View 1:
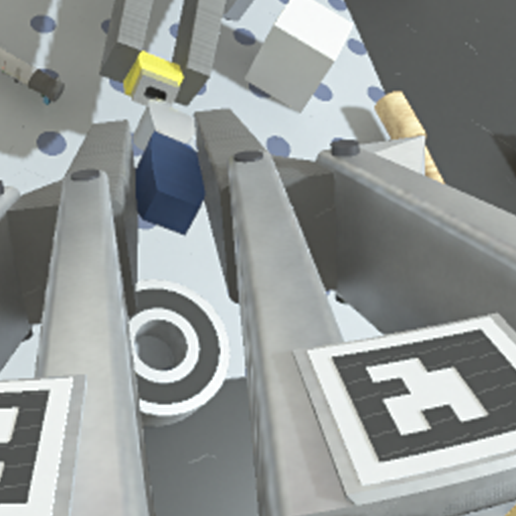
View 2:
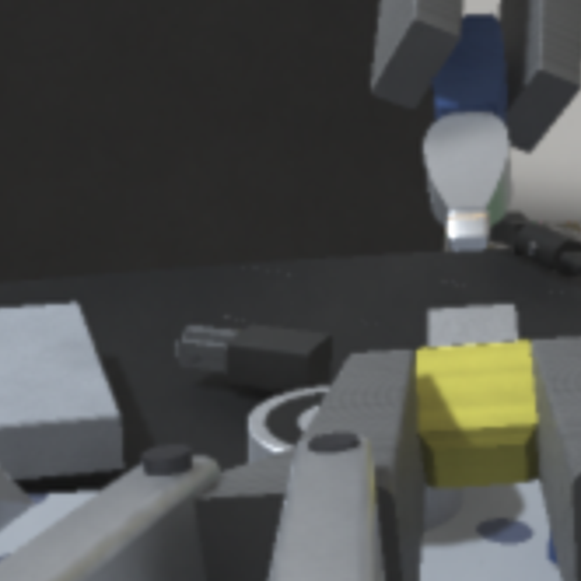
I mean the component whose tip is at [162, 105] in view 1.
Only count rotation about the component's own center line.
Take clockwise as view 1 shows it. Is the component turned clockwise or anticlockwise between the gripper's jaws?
Clockwise
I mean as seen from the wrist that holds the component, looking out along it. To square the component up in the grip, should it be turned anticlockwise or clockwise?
Anticlockwise
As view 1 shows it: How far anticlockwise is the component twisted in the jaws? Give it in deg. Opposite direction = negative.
-31
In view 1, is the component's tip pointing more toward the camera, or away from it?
Away
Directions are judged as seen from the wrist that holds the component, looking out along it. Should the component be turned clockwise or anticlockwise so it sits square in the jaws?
Anticlockwise
